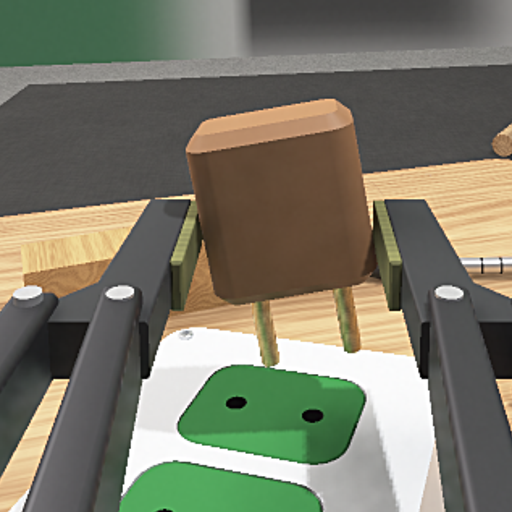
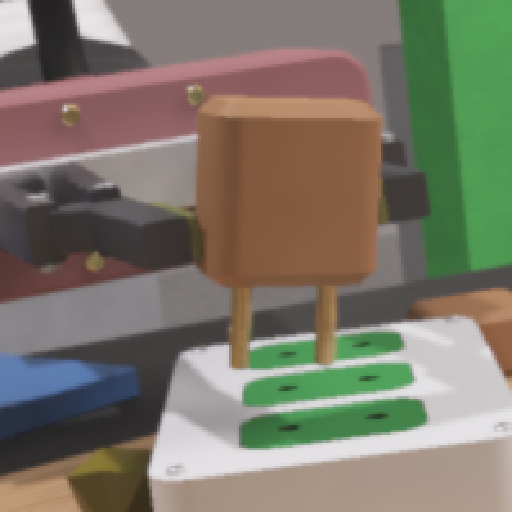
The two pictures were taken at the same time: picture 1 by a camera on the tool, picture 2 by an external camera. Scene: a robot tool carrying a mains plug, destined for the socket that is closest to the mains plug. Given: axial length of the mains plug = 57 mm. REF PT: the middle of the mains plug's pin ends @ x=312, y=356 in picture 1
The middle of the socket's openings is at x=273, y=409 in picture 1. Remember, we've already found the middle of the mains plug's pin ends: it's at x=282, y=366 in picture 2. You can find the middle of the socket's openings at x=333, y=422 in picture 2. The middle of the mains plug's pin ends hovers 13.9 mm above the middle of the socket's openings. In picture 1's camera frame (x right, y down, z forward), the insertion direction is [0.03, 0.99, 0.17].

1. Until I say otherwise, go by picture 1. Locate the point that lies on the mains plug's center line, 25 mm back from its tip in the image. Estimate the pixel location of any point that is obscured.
x=293, y=254

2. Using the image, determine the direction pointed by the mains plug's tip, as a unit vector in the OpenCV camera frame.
[0.18, 0.98, 0.13]

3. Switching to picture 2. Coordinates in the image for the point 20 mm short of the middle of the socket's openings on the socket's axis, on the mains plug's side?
x=322, y=332

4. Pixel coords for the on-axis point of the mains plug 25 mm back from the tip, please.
x=285, y=251

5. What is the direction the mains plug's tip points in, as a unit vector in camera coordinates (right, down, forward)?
[-0.05, 0.99, 0.11]

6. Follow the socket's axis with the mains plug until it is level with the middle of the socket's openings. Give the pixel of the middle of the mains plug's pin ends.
x=289, y=429

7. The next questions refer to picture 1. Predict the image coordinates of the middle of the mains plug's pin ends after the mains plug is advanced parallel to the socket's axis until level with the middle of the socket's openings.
x=314, y=411

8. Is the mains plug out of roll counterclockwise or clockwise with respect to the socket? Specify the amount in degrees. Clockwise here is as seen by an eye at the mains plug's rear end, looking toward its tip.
18 degrees counterclockwise

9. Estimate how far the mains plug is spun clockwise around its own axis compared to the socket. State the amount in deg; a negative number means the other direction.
-18

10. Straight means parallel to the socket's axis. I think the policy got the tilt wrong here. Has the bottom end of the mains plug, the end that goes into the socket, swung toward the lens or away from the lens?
toward

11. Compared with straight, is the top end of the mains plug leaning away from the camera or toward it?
Away

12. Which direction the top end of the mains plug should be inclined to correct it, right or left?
It should be inclined to the right.

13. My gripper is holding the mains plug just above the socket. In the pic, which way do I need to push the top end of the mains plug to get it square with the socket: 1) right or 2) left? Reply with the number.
1
